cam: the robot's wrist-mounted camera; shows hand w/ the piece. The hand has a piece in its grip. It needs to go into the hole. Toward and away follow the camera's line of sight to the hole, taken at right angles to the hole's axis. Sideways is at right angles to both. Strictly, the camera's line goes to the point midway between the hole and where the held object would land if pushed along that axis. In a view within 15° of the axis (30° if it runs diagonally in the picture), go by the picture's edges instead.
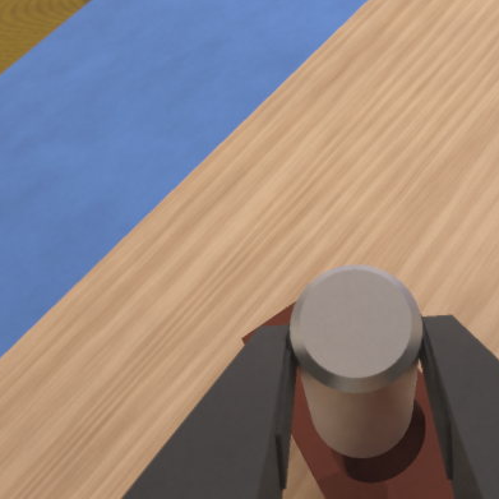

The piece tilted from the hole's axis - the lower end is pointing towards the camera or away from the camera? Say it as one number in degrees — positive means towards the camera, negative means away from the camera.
-22.3
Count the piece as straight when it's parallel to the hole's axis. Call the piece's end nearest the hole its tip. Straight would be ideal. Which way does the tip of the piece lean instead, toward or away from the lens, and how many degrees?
Away from the lens, 22.3°
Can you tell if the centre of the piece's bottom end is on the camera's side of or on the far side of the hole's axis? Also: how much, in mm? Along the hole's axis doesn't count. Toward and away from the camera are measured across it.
0 mm
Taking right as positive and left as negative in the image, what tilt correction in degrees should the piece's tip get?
7.7°
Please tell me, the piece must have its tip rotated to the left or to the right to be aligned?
To the right.
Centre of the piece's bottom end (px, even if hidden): (361, 405)
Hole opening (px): (376, 431)
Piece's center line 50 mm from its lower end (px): (355, 326)
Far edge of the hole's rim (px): (354, 395)
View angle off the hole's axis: 34.0°
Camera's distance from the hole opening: 19.8 cm
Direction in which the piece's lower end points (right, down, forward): [0.06, 0.61, 0.79]
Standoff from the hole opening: 13 mm
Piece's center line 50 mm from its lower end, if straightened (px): (281, 273)
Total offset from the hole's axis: 0 mm
